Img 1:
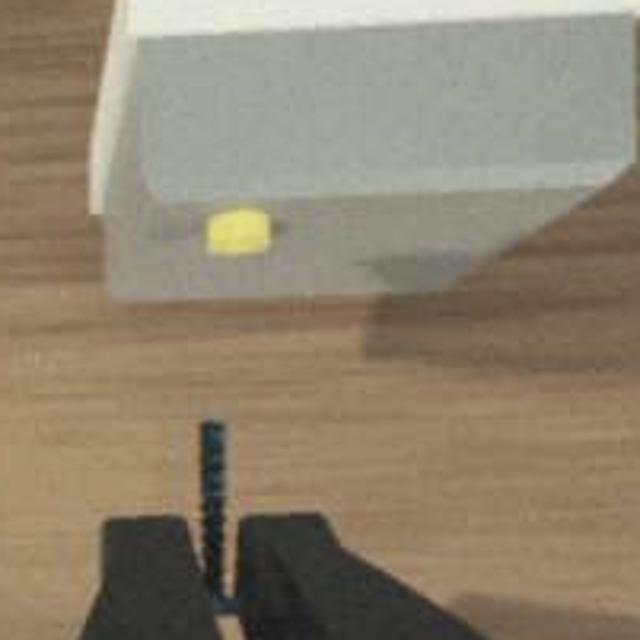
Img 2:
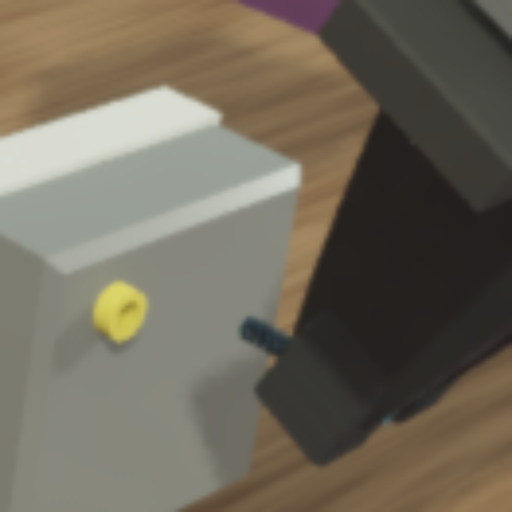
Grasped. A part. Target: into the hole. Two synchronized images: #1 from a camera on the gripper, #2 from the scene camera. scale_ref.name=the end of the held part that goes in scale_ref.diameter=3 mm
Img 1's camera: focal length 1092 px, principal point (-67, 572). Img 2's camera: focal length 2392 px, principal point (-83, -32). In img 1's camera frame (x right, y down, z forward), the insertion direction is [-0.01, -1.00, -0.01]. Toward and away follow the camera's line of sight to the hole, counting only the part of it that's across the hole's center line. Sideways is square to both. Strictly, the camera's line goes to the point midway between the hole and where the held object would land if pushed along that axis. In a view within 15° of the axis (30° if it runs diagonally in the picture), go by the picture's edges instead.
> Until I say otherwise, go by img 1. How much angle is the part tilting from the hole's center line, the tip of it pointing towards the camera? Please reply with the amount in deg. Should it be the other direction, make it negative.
-1
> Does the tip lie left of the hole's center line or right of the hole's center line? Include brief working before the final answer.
Tip at (212, 420), hole at (238, 246)
Gap along the axis ≈ 19.8 mm
Pushed straight in, it lands at (210, 220)
Its miss has a component of 27.5 px left
Scale that way ≈ 10.02 px/mm
Offset = 27.5 / 10.02 = 2.7 mm
So: left
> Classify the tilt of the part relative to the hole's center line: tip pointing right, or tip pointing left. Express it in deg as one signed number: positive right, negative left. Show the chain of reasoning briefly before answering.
Tip at (212, 420)
10 mm back along its center line: (213, 521)
If it were straight, that would be at (213, 521)
The difference has a component of 0.6 px left
At about 10.35 px/mm, that's 0.6 / 10.35 = 0.1 mm
Its back end leans asin(0.1 / 10) = 1° that way, so its tip points right
So: 1
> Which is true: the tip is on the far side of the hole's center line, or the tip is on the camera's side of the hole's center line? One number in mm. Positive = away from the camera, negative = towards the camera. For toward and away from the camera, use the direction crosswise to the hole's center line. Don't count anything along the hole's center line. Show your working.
Img 1: tip at (212, 420), hole at (238, 246)
Img 2: tip at (246, 327), hole at (128, 316)
Let g be the gap along the axis, d the offset away from img 1's camera, and s the offset to the right in img 1
s ≈ -2.7 mm
In img 1 it looks 16.5 mm out along the axis: 0.97 g + 0.26 d = 16.5
In img 2 it looks -5.3 mm across the axis (down is positive): 0.71 d - 0.7 s = -5.3
Solving: g = 19.7 mm, d = -10.1 mm
So: -10.1
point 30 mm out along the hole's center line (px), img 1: (241, 525)
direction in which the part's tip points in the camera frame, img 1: [0.00, -1.00, 0.00]
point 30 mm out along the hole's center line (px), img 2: (332, 430)
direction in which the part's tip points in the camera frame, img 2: [-0.68, -0.31, 0.66]
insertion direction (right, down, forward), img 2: [-0.69, -0.32, 0.65]
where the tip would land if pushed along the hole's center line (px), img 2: (112, 254)
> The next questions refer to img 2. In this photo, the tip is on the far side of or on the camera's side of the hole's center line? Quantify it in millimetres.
9.0 mm to the camera's side
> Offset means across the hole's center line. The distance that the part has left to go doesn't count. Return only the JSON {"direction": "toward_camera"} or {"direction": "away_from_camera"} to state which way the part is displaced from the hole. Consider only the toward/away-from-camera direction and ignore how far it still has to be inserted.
{"direction": "toward_camera"}
